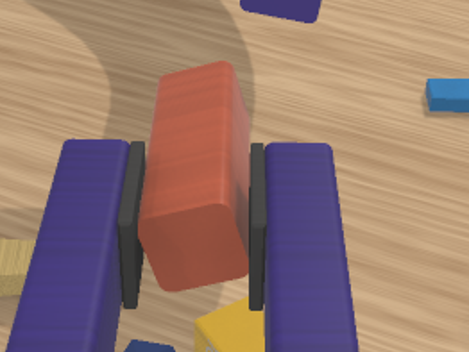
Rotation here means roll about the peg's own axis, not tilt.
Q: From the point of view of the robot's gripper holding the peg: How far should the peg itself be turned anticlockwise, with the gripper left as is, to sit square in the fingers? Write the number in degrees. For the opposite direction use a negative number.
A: -16.5
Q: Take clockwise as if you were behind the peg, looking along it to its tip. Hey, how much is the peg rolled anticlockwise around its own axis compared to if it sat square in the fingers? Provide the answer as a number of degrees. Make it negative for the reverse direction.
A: 16.5
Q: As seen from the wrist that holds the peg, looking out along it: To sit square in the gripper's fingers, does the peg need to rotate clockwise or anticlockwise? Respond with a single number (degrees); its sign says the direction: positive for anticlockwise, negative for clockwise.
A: -16.5
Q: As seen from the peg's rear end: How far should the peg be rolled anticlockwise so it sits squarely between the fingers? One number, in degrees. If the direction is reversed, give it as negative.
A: -16.5
